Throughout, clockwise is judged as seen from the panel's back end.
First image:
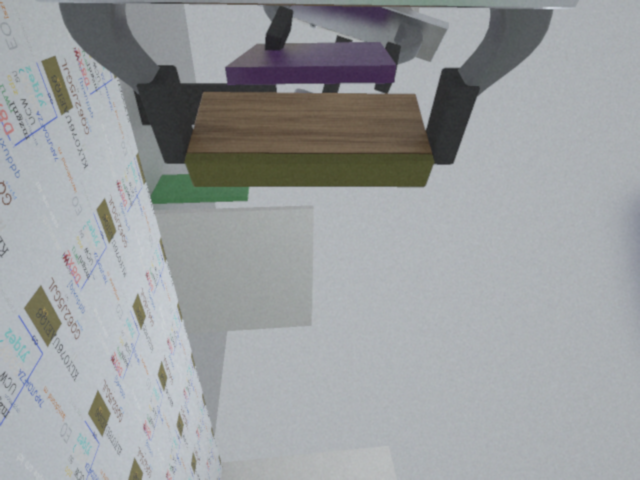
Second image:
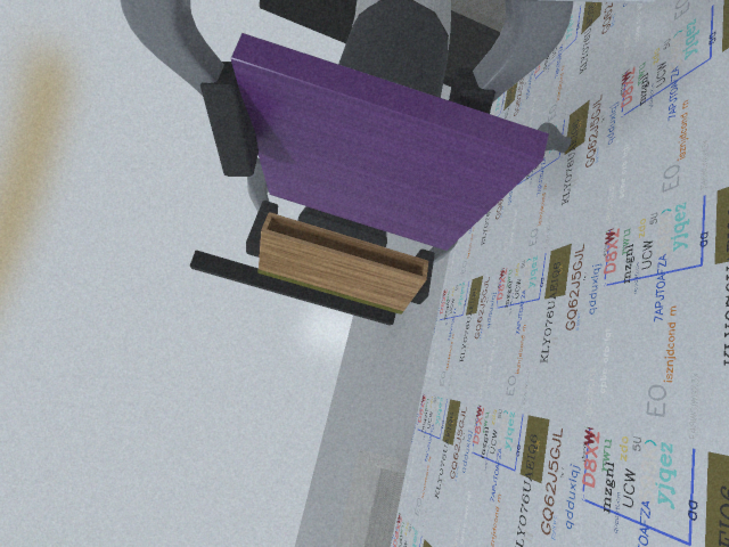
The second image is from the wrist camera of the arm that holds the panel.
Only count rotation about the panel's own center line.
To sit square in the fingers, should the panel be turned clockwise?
no
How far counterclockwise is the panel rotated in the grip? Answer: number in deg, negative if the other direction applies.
-17
